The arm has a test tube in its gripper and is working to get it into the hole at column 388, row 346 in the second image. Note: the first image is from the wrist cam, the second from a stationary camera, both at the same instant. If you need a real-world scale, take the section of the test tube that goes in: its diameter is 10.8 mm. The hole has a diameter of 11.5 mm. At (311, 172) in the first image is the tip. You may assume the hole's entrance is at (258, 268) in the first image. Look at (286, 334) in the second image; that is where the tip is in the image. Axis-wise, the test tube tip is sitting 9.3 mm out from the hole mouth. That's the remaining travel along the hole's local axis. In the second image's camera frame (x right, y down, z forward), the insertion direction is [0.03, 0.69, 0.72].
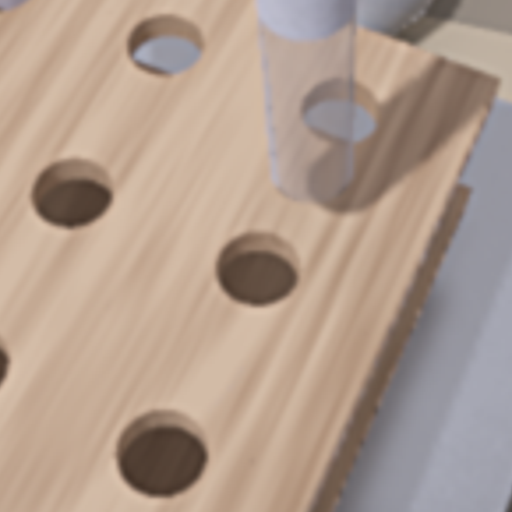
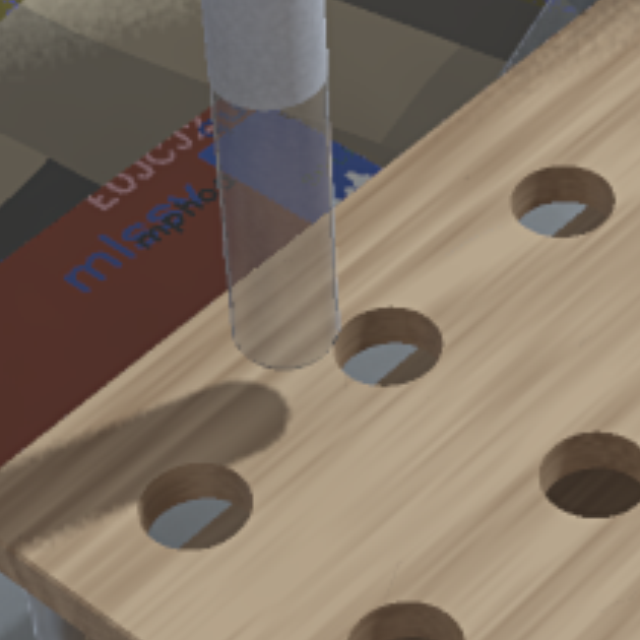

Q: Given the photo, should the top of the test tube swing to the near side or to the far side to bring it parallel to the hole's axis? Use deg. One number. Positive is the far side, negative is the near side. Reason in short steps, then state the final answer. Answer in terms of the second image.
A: If it were straight, the test tube would be seen about 45° from end-on
It's seen about 43° from end-on
Its top leans 45 - 43 = 2° to the near side, so its tip points to the far side
Answer: 2
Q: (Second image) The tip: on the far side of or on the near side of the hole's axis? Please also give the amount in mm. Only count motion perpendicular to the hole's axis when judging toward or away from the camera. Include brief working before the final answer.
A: The second image: tip at (286, 334), hole at (388, 346)
The first image: tip at (311, 172), hole at (258, 268)
Let g be the gap along the axis, d the offset away from the second image's camera, and s the offset to the right in the second image
s ≈ -10.1 mm
In the second image it looks 2.1 mm out along the axis: 0.7 g + 0.72 d + 0.02 s = 2.1
In the first image it looks 12.6 mm out along the axis: 0.46 g - 0.81 d - 0.35 s = 12.6
Solving: g = 9.3 mm, d = -5.9 mm
Answer: near side, 5.9 mm
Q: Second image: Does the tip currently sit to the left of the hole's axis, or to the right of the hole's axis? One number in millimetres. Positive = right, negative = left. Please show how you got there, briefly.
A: Tip at (286, 334), hole at (388, 346)
Gap along the axis ≈ 9.3 mm
Pushed straight in, it lands at (294, 397)
Its miss has a component of 98.6 px left
Scale that way ≈ 9.71 px/mm
Offset = 98.6 / 9.71 = 10.2 mm
Answer: -10.2
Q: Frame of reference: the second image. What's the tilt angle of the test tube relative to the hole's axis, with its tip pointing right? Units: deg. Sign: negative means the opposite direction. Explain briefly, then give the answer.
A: Tip at (286, 334)
30 mm back along its center line: (270, 111)
If it were straight, that would be at (255, 108)
The difference has a component of 14.8 px right
At about 10.87 px/mm, that's 14.8 / 10.87 = 1.4 mm
Its top leans asin(1.4 / 30) = 3° that way, so its tip points left
Answer: -3
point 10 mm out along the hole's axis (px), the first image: (258, 231)
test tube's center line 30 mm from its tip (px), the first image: (307, 30)
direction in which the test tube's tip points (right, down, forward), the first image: [0.03, 0.52, 0.86]
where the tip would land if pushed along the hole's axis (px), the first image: (309, 207)
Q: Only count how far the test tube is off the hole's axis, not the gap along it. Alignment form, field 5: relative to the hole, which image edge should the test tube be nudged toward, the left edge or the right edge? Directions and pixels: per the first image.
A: Left edge
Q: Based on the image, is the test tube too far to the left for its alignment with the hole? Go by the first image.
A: No
